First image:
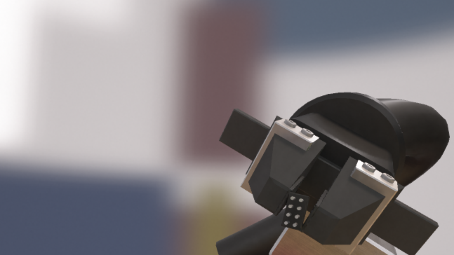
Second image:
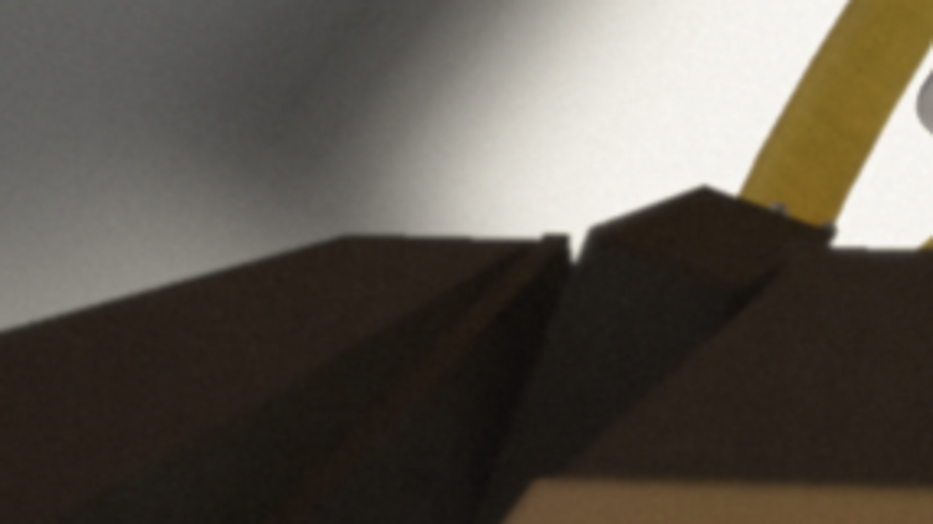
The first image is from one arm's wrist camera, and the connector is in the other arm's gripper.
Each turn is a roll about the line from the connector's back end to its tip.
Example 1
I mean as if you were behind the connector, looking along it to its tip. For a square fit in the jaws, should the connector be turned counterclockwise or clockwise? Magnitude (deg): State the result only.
Counterclockwise, 18°
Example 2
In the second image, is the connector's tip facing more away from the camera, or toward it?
Away
